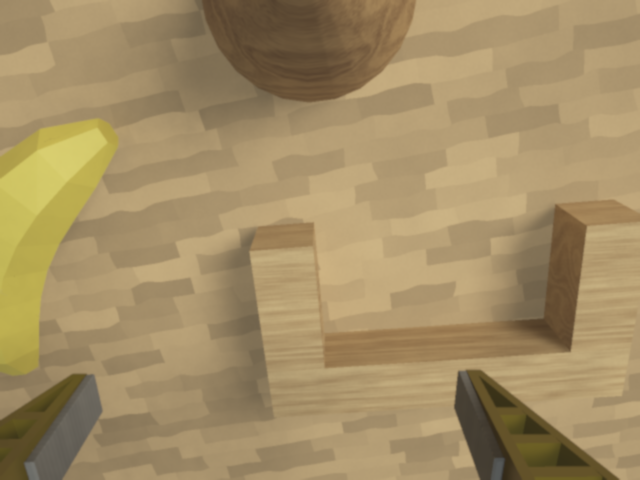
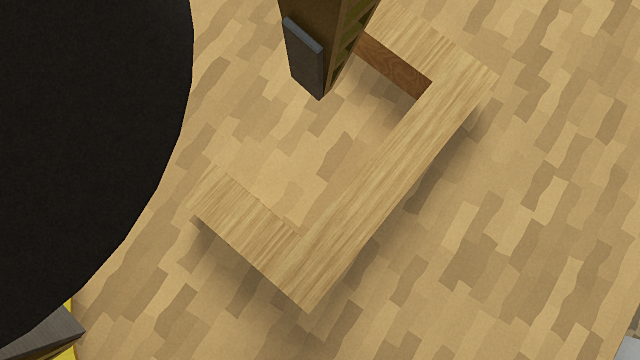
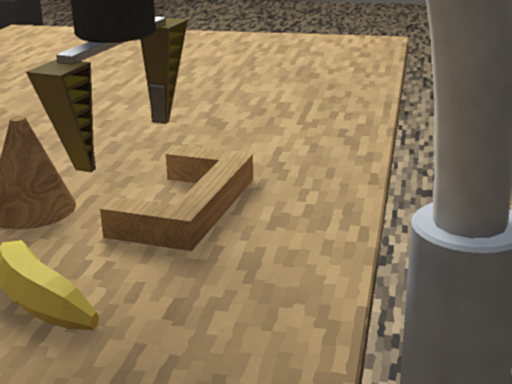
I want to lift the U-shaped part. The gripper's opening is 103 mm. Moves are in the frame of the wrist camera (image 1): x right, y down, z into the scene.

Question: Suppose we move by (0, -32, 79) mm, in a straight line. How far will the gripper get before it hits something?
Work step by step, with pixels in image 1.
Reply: Path of the gripper's tip: (276, 390) to (293, 266)
Height above the table: 79 mm to -5 mm
After 80 mm, a finger hits the table at (414, 256).
Answer: About 80 mm
